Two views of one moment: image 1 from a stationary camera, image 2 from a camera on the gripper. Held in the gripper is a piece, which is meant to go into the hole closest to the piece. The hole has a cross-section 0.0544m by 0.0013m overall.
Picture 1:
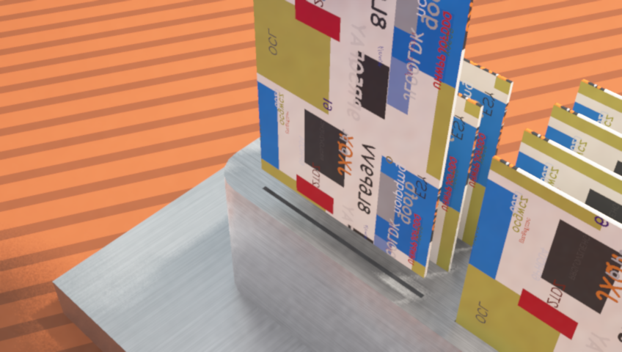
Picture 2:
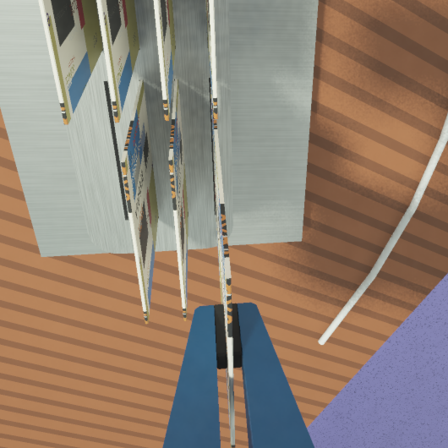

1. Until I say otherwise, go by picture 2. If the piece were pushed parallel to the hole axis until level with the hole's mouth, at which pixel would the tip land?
(214, 151)
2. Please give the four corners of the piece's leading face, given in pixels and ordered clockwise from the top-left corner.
(210, 91), (213, 91), (218, 223), (216, 223)
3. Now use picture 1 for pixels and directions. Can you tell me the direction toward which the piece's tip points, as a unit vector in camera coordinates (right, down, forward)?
[-0.01, 0.72, 0.70]
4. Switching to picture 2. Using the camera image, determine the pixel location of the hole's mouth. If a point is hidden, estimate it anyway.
(213, 151)
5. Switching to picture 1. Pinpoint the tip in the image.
(338, 219)
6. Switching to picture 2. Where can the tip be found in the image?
(215, 162)
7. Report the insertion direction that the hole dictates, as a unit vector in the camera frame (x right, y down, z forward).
[-0.11, -0.52, 0.84]
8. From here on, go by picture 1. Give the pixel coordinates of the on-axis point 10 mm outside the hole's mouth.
(339, 211)
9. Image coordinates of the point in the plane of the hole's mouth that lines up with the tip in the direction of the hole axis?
(337, 238)
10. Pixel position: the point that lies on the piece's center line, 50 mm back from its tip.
(346, 52)
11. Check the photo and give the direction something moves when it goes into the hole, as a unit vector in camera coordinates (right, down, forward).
[0.00, 0.72, 0.70]
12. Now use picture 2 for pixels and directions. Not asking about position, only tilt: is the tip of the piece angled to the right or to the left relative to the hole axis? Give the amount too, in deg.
0.0°
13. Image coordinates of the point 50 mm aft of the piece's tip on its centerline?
(222, 260)
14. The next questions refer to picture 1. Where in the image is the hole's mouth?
(338, 238)
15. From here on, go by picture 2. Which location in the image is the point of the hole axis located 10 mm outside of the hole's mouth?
(214, 166)
